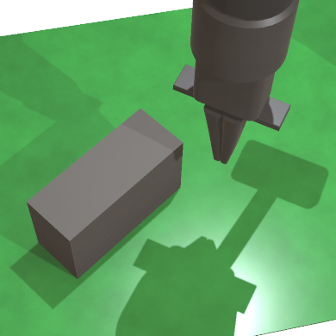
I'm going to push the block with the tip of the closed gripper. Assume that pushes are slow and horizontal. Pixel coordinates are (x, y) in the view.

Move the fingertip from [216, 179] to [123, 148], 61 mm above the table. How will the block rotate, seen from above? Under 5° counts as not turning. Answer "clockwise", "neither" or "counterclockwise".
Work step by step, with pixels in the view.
In the view, it goes mostly left.
The center of mass is at [108, 194]. Projected to the push's height, it's at [107, 181].
The push's line passes above the center of mass.
Pushing left, above the center of mass, turns it counterclockwise.
Answer: counterclockwise
